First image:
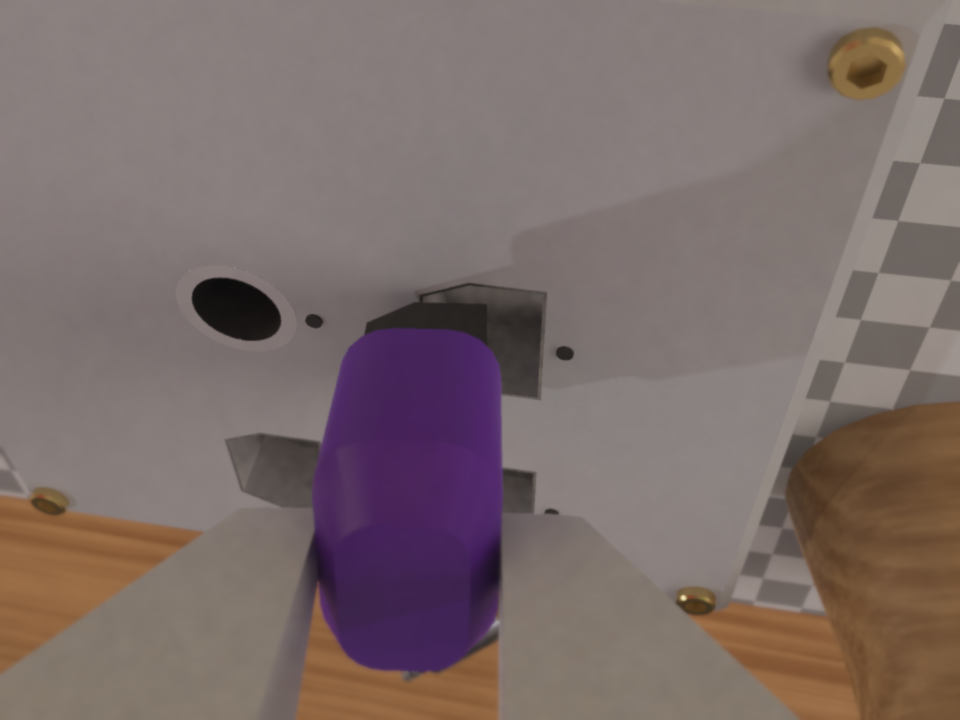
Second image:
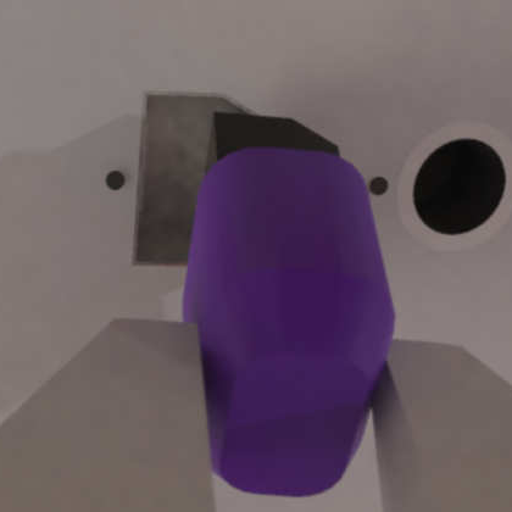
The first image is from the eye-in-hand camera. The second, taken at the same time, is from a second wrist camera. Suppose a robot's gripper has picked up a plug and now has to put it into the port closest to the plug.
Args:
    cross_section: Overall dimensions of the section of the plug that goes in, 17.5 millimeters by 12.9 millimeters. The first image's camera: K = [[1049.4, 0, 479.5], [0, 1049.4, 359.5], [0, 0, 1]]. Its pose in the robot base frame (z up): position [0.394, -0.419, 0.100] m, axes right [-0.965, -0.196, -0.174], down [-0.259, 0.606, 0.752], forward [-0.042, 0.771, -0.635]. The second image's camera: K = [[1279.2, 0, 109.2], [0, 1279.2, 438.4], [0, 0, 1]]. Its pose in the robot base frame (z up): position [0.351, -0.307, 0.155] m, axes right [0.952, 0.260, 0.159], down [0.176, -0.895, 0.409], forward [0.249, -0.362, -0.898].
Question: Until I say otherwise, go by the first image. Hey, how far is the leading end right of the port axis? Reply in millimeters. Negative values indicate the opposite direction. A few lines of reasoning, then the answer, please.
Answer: Leading end at [426, 371], port at [482, 341]
Gap along the axis ≈ 5.1 mm
Pushed straight in, it lands at [436, 337]
Its miss has a component of 46.1 px left
Scale that way ≈ 8.8 px/mm
Offset = 46.1 / 8.8 = 5.2 mm
Answer: -5.2

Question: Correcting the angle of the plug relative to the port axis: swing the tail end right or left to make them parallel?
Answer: Left

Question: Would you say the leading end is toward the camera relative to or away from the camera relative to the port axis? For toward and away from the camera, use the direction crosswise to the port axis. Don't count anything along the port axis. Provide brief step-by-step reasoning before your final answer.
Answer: The first image: leading end at [426, 371], port at [482, 341]
The second image: leading end at [264, 191], port at [202, 181]
Let g be the gap along the axis, d the offset away from the first image's camera, and s the offset to the right in the first image
s ≈ -5.2 mm
In the first image it looks 4.6 mm out along the axis: 0.76 g + 0.65 d + 0.02 s = 4.6
In the second image it looks 3.8 mm across the axis (right is positive): 0.85 d - 0.52 s = 3.8
Solving: g = 5.1 mm, d = 1.3 mm
Answer: Away

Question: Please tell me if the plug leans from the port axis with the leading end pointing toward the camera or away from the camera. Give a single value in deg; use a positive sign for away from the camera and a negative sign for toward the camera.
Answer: 21
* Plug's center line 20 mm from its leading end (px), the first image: [415, 480]
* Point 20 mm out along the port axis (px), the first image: [448, 488]
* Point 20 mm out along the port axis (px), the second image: [250, 231]
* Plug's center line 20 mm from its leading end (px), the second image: [277, 309]
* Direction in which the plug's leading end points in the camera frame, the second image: [0.03, -0.68, 0.73]
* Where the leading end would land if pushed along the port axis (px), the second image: [251, 180]
